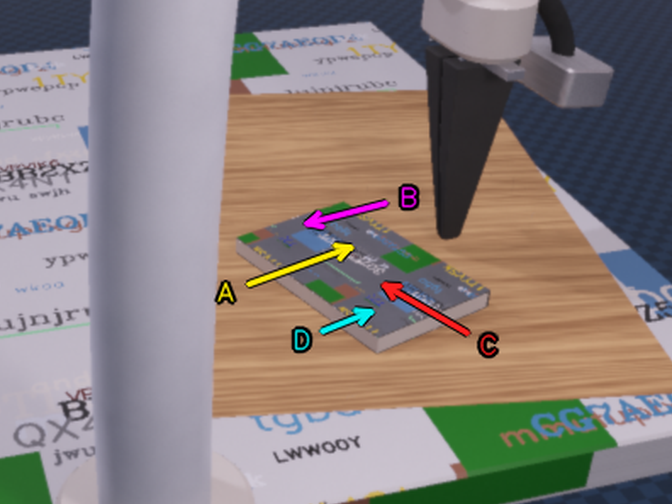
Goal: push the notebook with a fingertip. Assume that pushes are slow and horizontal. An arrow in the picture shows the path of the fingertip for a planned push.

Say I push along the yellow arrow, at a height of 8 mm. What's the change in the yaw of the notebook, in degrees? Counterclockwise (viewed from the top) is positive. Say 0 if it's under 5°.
-32
